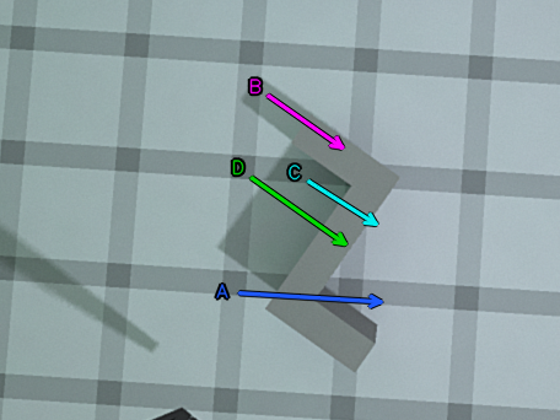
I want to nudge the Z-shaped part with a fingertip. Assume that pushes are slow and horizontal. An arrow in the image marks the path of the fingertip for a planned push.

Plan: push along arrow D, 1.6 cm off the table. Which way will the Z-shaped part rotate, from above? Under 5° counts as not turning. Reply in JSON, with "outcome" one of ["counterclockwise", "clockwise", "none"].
{"outcome": "none"}
